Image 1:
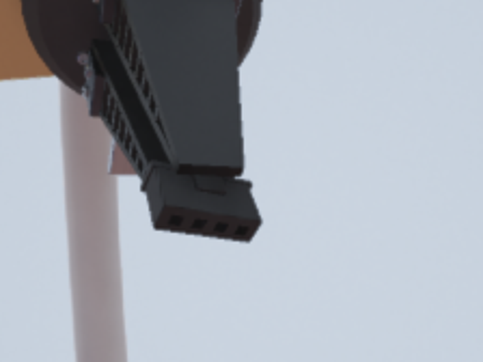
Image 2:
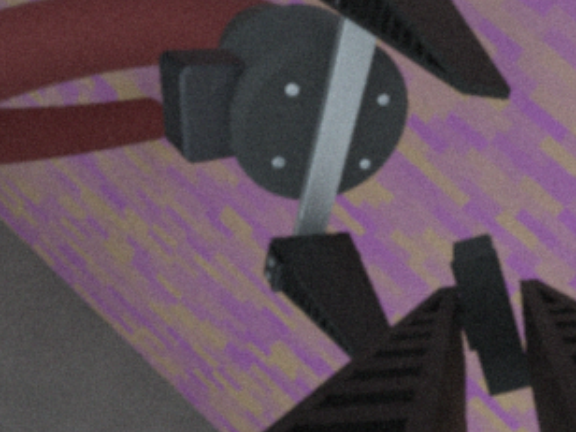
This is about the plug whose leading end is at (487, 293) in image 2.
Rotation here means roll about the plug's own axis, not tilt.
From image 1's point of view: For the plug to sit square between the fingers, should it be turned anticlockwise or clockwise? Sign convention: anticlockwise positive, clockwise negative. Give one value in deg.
+10
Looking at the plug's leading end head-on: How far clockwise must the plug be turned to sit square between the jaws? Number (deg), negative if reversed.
-10
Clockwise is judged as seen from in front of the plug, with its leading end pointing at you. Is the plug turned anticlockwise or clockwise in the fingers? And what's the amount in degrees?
clockwise, 10°
